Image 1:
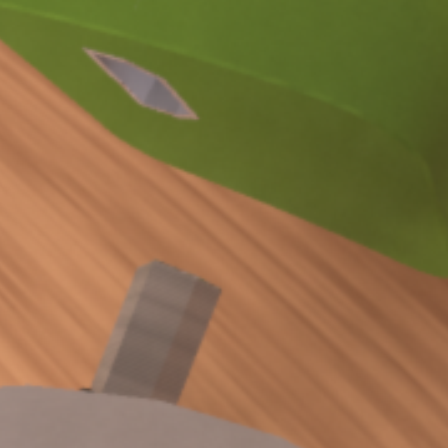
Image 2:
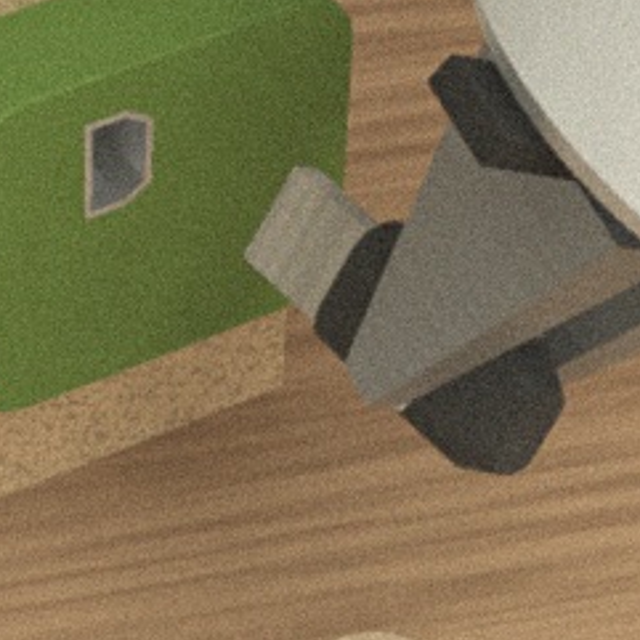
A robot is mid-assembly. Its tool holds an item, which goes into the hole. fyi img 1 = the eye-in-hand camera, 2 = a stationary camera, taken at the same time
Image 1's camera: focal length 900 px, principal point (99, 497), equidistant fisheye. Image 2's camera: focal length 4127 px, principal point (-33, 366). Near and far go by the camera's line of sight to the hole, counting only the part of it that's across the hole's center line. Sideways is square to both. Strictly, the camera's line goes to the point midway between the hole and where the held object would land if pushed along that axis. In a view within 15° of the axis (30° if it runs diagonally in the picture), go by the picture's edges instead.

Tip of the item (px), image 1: (179, 276)
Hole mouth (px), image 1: (146, 87)
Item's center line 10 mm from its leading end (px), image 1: (150, 351)
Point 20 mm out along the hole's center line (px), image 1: (79, 218)
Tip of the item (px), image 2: (288, 213)
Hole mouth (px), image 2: (118, 161)
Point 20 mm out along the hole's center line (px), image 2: (186, 239)
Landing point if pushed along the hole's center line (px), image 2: (213, 130)
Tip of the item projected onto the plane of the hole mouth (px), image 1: (255, 126)
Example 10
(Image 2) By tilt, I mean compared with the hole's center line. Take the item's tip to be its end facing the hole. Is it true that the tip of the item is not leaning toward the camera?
No
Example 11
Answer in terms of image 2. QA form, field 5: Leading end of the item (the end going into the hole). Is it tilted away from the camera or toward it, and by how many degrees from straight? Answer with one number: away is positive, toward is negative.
-3.2°
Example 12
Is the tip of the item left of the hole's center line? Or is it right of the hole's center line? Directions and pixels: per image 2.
Right
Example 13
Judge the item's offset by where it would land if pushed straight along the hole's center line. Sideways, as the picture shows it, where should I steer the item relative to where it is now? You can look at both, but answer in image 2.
Further left
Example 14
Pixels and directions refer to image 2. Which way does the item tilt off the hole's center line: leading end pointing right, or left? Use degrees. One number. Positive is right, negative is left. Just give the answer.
-4.7
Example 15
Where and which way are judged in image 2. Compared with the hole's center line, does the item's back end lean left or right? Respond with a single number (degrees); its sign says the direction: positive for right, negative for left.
4.7
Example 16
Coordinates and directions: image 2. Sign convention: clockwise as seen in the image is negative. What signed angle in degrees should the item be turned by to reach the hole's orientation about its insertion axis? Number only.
33.3
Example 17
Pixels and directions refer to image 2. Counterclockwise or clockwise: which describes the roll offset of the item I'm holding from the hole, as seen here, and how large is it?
Clockwise, 33.3°.
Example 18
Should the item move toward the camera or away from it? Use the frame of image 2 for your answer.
toward
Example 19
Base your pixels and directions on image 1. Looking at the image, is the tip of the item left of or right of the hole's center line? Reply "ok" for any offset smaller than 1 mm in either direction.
Right
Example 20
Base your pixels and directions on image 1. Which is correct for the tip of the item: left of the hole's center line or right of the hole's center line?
Right
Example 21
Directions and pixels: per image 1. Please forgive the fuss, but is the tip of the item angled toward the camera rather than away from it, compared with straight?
No
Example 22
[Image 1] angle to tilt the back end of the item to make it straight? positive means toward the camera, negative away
-2.5°
